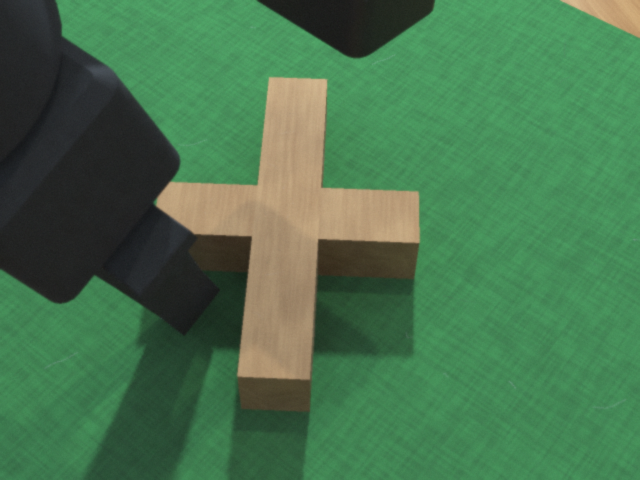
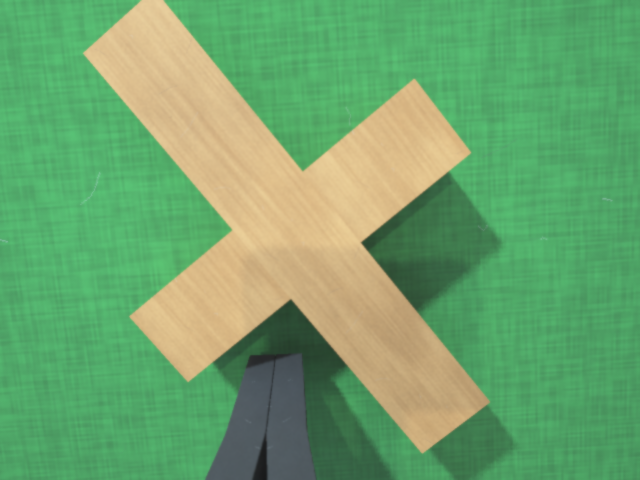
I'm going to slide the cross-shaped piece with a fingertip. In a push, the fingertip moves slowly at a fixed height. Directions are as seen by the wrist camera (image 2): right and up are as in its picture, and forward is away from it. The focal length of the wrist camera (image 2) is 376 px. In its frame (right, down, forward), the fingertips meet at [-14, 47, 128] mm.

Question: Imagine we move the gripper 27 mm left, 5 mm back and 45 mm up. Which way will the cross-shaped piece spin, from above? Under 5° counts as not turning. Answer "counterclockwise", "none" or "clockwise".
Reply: clockwise
